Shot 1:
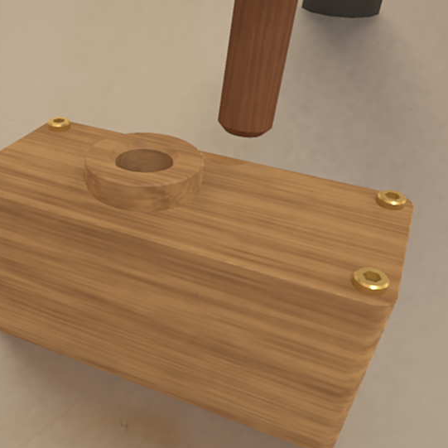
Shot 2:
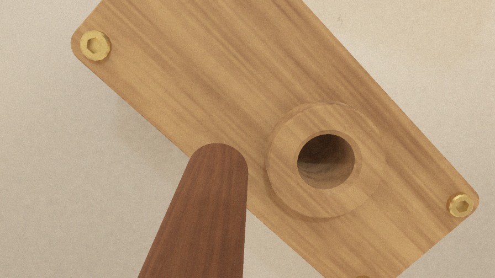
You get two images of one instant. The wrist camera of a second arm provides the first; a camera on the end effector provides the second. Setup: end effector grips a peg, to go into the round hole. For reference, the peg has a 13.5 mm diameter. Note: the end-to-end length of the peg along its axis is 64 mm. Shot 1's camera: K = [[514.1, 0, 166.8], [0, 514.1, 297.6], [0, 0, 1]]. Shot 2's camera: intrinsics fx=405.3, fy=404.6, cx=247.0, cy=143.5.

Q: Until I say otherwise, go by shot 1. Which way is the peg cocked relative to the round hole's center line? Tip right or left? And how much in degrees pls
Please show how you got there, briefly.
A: Tip at (243, 131)
20 mm back along its center line: (258, 42)
If it were straight, that would be at (254, 43)
The difference has a component of 4.3 px right
At about 4.49 px/mm, that's 4.3 / 4.49 = 1.0 mm
Its back end leans asin(1.0 / 20) = 3° that way, so its tip points left
=> 3° left
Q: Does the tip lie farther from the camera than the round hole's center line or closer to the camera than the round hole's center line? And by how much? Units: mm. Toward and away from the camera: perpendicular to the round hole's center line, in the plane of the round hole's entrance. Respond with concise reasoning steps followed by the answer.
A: Shot 1: tip at (243, 131), round hole at (144, 156)
Shot 2: tip at (218, 168), round hole at (327, 164)
Let g be the gap along the axis, d the offset away from shot 1's camera, and s the offset to the right in shot 1
s ≈ 23.7 mm
In shot 1 it looks 6.3 mm out along the axis: 0.9 g + 0.43 d - 0.04 s = 6.3
In shot 2 it looks -19.9 mm across the axis (right is positive): -0.88 d - 0.47 s = -19.9
Solving: g = 3.3 mm, d = 10.0 mm
=> 10.0 mm farther
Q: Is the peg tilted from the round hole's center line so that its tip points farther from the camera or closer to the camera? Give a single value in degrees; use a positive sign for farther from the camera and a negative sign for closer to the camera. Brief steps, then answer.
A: Tip at (243, 131)
20 mm back along its center line: (258, 42)
If it were straight, that would be at (254, 43)
The difference has a component of 2.0 px farther from the camera
At about 1.26 px/mm, that's 2.0 / 1.26 = 1.6 mm
Its back end leans asin(1.6 / 20) = 5° that way, so its tip points closer to the camera
=> -5
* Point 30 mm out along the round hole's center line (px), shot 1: (144, 16)
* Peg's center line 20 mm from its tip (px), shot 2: (208, 211)
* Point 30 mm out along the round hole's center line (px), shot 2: (371, 222)
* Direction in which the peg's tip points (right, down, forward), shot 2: [0.02, -0.32, 0.95]
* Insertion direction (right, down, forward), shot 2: [-0.05, -0.27, 0.96]
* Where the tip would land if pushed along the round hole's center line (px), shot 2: (218, 163)
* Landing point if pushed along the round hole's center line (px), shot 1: (241, 144)
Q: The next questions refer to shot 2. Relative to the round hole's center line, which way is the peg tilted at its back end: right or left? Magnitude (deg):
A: 5° left
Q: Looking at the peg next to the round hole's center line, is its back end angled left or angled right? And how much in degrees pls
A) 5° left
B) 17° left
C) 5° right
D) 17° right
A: A
